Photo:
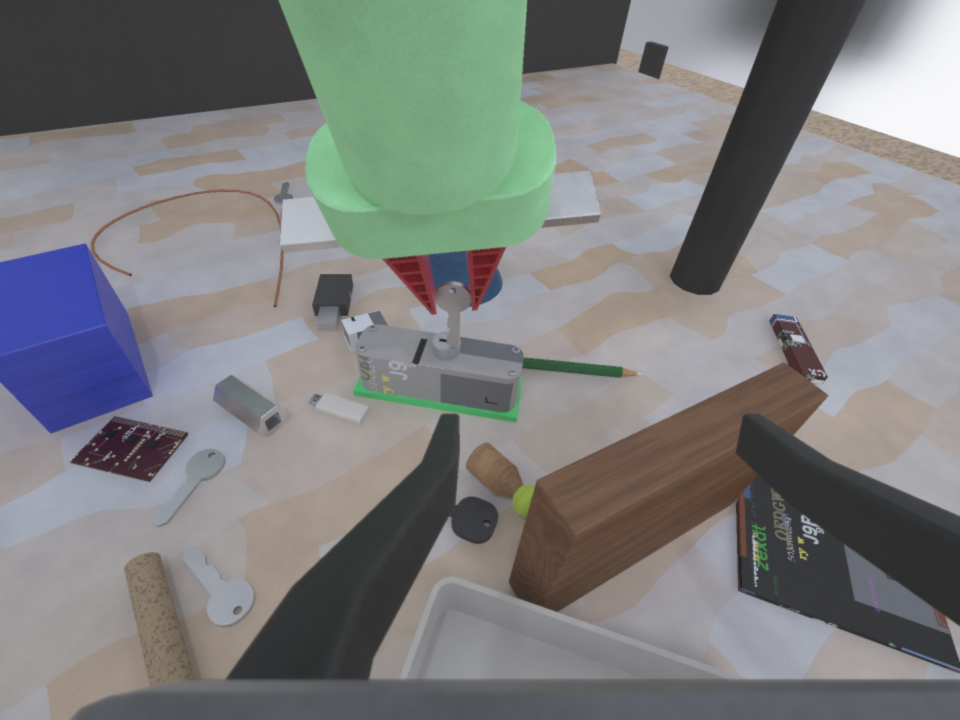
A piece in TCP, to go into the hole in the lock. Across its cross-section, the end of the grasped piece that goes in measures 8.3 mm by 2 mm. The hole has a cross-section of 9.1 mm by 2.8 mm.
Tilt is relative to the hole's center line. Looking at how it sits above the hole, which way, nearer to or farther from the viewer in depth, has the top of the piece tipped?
Toward the viewer
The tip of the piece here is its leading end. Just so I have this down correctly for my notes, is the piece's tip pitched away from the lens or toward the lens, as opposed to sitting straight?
Away
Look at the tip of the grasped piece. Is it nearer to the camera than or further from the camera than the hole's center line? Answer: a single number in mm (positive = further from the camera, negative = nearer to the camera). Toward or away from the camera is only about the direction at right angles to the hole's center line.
-5.2
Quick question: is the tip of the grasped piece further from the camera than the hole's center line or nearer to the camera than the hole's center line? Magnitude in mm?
Nearer, 5.2 mm
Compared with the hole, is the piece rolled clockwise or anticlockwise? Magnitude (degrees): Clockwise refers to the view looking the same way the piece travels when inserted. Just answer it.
Anticlockwise, 6 deg
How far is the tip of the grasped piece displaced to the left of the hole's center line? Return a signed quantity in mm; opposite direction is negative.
-4.0
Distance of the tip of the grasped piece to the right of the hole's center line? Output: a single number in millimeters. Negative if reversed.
4.0
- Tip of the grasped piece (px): (452, 345)
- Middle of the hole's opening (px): (446, 340)
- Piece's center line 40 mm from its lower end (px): (453, 295)
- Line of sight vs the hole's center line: 47 deg
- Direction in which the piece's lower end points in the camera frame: [-0.05, 0.68, 0.74]
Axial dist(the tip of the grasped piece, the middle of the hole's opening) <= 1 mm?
Yes
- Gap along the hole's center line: 0.7 mm
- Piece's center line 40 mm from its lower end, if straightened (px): (454, 293)
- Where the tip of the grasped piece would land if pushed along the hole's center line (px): (452, 346)
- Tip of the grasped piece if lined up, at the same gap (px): (446, 340)
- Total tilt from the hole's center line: 3 deg
